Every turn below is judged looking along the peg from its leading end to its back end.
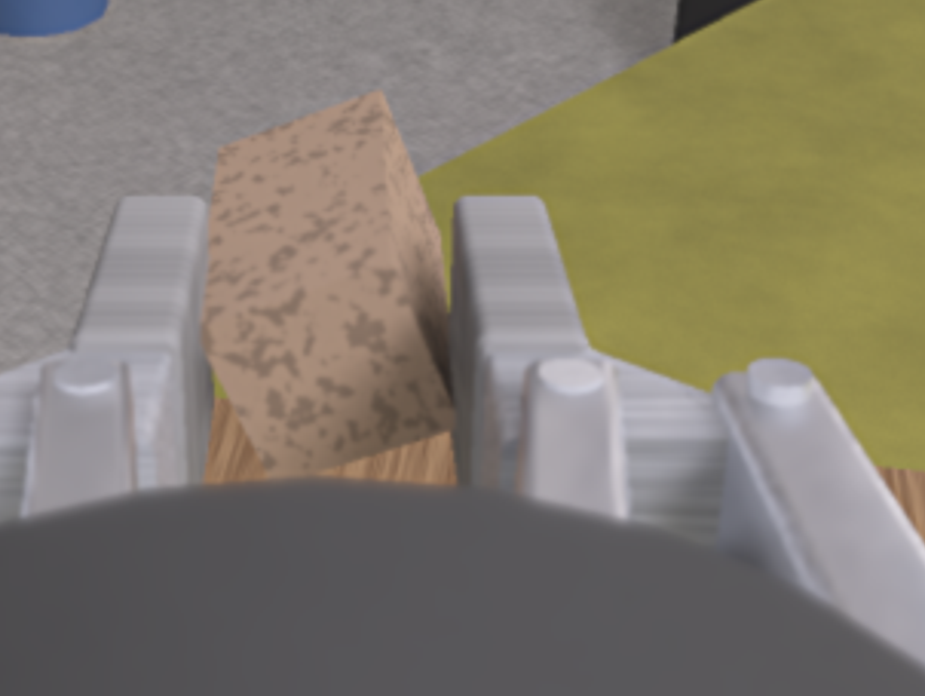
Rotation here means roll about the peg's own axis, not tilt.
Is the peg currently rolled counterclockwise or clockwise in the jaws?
Clockwise
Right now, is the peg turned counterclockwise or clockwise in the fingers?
Clockwise
